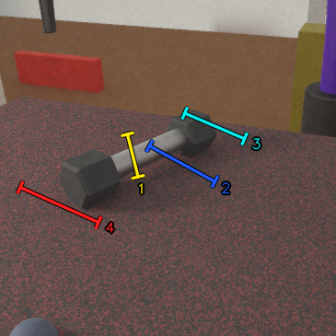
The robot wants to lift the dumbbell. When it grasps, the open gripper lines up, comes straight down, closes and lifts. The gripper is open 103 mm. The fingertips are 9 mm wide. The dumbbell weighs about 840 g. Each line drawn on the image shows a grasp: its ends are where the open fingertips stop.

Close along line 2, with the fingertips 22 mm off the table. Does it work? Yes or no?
No
